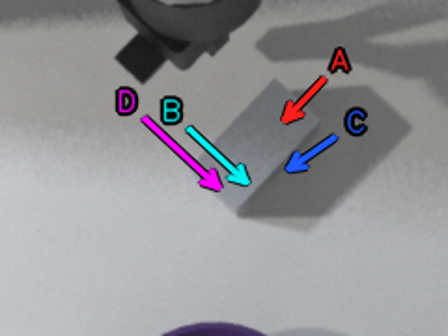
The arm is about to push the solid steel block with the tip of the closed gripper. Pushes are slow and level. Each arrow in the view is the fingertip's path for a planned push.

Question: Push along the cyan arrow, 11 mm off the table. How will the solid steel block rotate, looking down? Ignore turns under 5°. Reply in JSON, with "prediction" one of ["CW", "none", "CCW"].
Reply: {"prediction": "CCW"}
